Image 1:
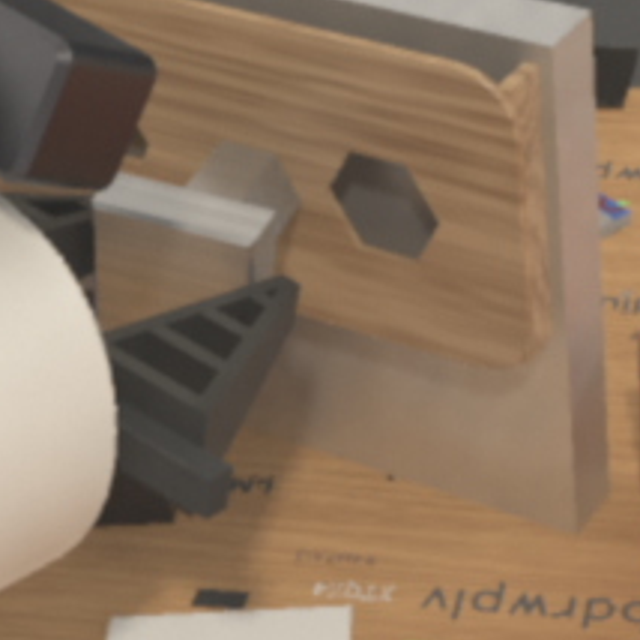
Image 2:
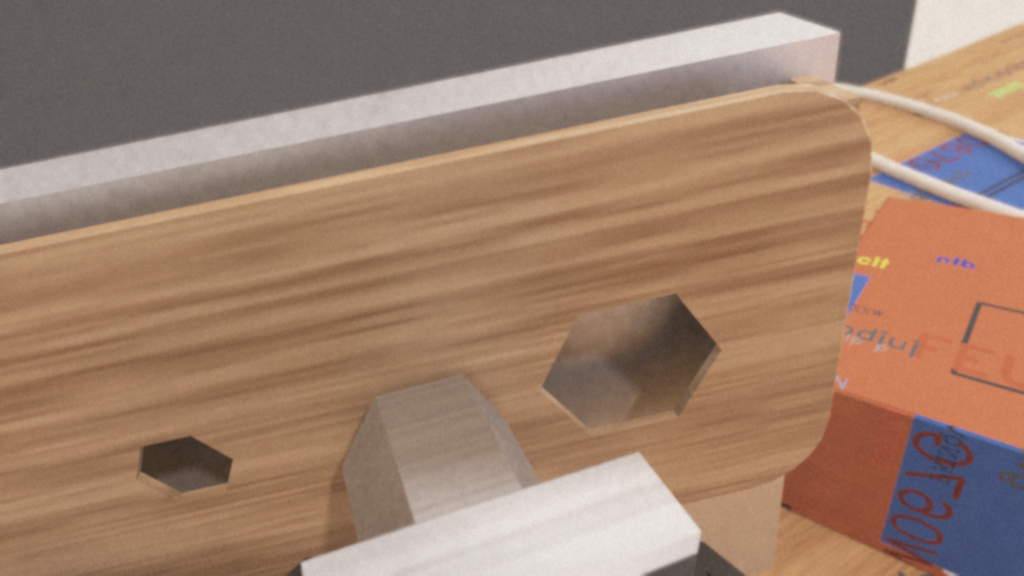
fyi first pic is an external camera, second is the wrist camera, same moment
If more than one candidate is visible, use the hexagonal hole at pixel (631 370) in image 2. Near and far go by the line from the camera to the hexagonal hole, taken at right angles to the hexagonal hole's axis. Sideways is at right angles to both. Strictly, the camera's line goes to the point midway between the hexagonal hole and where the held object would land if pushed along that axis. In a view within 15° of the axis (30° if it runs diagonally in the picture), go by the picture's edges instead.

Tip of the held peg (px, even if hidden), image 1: (248, 186)
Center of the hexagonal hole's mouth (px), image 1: (381, 208)
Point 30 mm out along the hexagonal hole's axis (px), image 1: (294, 288)
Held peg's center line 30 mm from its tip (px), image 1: (187, 270)
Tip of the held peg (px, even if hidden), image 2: (425, 438)
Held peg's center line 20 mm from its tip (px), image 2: (471, 557)
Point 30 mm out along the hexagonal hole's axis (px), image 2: (723, 559)
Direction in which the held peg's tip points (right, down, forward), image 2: [-0.37, -0.47, 0.81]
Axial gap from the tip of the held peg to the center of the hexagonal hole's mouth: 2.5 mm
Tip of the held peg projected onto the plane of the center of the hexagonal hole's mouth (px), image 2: (424, 425)
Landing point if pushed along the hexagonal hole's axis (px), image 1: (255, 180)

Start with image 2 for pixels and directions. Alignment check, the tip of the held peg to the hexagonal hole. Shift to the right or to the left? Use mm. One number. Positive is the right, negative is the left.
30.0

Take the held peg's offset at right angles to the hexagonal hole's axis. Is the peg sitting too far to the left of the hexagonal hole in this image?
Yes

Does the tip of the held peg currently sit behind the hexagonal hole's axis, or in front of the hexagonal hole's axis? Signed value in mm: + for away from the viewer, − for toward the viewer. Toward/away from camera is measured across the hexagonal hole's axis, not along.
0.4

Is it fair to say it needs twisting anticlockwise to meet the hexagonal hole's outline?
Yes

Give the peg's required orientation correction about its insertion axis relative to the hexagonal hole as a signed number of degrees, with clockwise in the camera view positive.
-8°

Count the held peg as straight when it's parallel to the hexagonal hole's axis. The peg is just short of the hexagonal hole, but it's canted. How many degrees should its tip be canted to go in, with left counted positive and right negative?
-13°

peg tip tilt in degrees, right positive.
-13
